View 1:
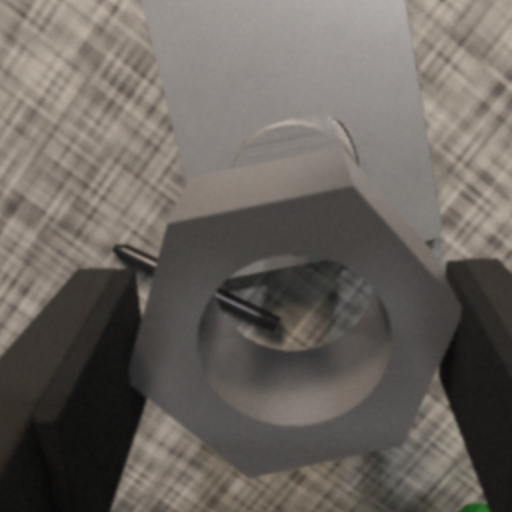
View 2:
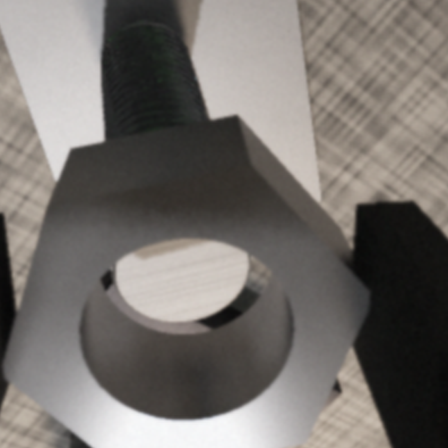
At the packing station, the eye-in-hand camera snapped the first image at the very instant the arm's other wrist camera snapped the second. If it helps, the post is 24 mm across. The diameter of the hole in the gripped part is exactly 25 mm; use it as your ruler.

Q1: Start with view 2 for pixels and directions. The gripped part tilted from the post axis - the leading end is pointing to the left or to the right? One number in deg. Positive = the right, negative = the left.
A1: 4
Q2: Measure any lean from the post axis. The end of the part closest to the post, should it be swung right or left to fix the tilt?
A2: It should be swung left.
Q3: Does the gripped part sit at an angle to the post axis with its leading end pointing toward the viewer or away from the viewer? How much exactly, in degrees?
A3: Away, 11°
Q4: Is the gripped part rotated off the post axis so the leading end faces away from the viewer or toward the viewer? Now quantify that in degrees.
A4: Away, 11°
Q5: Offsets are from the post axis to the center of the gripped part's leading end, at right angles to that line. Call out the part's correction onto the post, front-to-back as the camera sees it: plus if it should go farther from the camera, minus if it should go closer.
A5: +12.6 mm
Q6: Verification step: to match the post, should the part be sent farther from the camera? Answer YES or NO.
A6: YES
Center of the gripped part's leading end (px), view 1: [294, 280]
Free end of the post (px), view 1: [295, 189]
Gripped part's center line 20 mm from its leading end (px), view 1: [296, 343]
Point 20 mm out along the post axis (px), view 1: [282, 205]
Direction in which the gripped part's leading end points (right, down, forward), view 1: [-0.10, -0.40, 0.91]
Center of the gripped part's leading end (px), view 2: [186, 258]
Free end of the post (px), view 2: [183, 270]
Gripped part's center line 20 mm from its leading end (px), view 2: [188, 333]
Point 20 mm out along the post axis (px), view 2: [198, 354]
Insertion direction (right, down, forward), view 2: [-0.19, -0.55, 0.81]
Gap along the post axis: 13.6 mm
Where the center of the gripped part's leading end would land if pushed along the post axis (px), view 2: [176, 206]
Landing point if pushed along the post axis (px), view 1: [301, 261]
